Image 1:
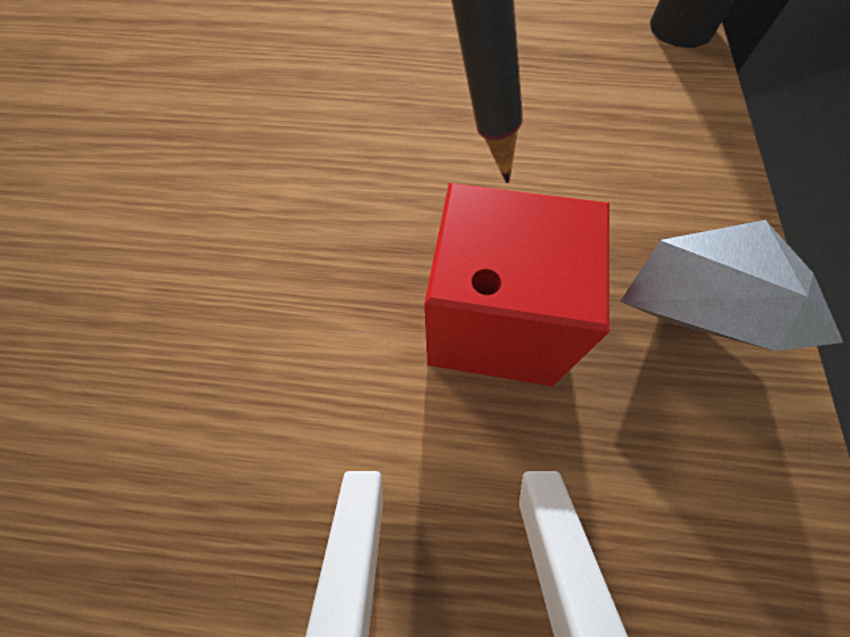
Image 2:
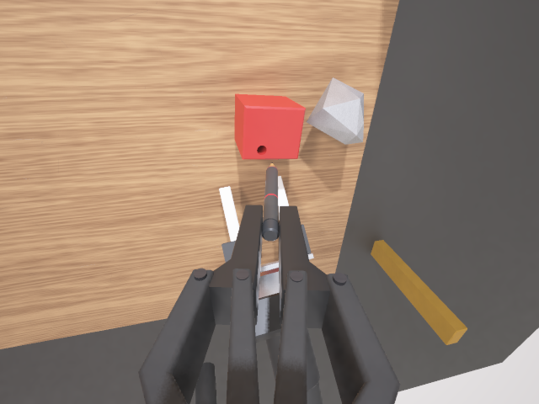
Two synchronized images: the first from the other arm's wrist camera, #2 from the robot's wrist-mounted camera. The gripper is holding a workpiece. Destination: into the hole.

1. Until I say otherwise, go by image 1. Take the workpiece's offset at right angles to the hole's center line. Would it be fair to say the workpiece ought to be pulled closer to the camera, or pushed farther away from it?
pulled

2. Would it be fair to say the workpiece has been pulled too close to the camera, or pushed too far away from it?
pushed

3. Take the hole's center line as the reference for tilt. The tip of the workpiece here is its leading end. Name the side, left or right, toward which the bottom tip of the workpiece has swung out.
right

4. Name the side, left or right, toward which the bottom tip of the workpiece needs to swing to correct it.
left
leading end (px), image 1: [507, 181]
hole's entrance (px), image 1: [486, 281]
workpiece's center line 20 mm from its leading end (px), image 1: [497, 107]
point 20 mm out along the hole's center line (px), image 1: [494, 246]
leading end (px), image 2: [272, 162]
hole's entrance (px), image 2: [261, 150]
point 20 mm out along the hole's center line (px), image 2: [266, 157]
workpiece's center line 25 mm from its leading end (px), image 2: [271, 176]
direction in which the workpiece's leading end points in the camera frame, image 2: [0.04, -0.55, 0.84]
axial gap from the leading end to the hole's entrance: 41 mm
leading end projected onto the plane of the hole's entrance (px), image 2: [261, 146]
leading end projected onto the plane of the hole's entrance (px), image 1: [486, 271]

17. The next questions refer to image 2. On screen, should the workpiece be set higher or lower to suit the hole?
lower
